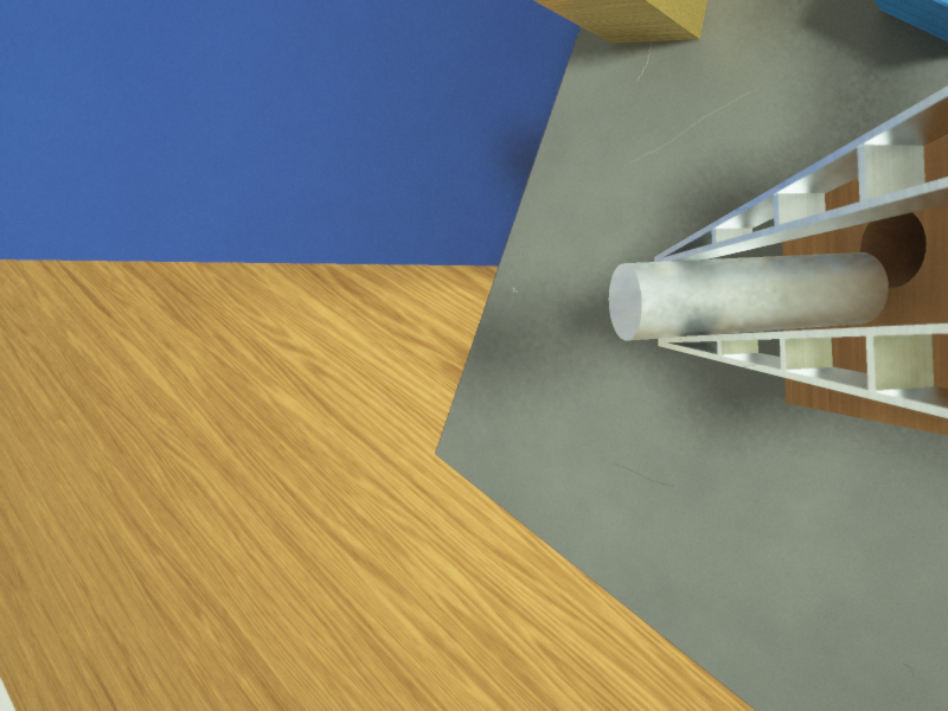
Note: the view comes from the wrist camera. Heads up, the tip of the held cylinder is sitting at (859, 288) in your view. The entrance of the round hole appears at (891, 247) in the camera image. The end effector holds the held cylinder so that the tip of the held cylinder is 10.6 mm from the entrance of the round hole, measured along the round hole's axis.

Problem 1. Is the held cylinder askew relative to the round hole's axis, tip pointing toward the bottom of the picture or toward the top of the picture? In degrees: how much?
0 deg

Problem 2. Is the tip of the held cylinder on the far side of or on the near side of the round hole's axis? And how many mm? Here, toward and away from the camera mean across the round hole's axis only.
0 mm

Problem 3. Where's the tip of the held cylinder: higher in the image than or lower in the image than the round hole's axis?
lower

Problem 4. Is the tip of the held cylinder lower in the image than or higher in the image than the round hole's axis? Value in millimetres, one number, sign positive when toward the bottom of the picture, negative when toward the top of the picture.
11
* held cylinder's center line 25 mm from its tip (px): (782, 292)
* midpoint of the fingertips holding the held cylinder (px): (670, 301)
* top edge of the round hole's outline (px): (891, 207)
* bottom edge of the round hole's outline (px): (891, 287)
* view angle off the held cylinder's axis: 48 deg
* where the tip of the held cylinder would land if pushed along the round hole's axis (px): (890, 286)
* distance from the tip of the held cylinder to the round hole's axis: 11 mm
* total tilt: 0 deg
